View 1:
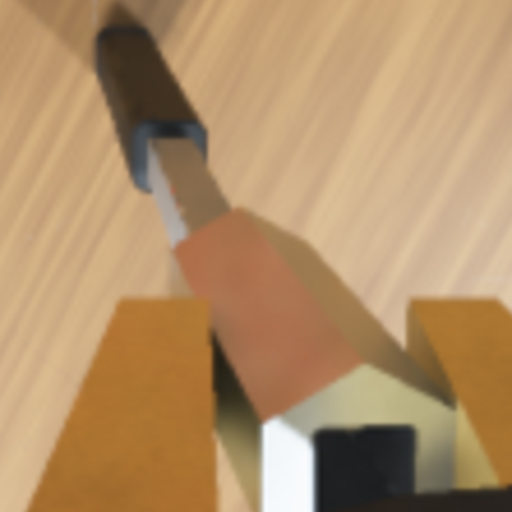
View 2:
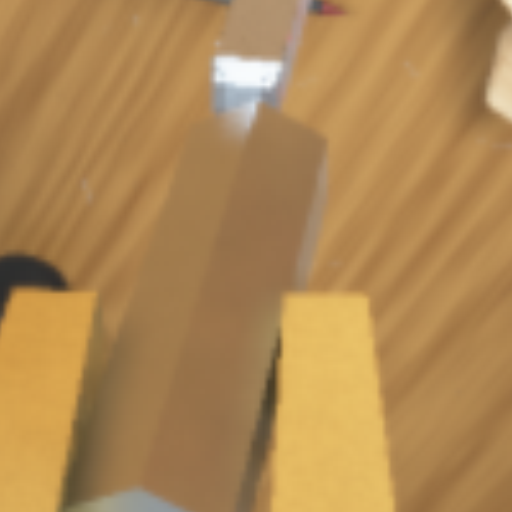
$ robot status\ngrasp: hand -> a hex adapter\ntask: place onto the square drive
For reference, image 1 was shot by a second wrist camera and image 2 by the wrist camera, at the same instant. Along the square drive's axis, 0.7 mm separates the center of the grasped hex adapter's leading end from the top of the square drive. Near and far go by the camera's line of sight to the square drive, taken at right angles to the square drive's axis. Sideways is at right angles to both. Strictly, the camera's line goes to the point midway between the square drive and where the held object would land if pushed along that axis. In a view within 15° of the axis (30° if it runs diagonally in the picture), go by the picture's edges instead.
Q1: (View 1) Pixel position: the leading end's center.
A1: (238, 283)

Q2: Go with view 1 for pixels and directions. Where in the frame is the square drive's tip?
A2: (254, 346)

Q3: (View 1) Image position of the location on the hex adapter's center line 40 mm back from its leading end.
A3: (340, 440)

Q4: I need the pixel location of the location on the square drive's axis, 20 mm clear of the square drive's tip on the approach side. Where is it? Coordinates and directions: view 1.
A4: (292, 432)

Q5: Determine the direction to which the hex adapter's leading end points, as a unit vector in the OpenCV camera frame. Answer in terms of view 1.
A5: [-0.14, -0.17, 0.98]

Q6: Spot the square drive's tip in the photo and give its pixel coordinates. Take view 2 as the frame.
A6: (243, 98)

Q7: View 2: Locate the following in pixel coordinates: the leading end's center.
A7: (260, 160)

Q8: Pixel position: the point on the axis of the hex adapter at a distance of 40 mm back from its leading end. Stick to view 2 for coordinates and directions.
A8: (164, 488)

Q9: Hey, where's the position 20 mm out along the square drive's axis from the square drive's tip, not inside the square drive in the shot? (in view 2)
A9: (202, 235)

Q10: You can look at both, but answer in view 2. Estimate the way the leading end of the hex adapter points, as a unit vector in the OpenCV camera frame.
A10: [0.15, -0.62, 0.77]

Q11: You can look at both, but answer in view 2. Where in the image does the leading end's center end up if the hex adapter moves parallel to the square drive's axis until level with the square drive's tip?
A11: (261, 156)

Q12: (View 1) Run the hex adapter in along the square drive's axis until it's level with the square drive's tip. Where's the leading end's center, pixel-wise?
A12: (237, 281)

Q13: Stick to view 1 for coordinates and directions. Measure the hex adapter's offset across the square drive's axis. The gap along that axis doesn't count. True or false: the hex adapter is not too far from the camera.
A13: True

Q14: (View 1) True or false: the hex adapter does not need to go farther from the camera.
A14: False

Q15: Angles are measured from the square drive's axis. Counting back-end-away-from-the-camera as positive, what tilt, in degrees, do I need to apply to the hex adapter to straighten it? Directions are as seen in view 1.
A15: 1.7 degrees

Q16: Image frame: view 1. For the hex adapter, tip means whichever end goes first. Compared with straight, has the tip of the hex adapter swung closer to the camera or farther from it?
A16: farther

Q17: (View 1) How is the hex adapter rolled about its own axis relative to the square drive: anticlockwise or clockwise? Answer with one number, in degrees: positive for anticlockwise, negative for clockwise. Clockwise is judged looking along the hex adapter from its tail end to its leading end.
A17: +2.0

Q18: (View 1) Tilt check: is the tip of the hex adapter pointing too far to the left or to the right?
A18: left

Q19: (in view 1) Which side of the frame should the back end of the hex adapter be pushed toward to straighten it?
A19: Left
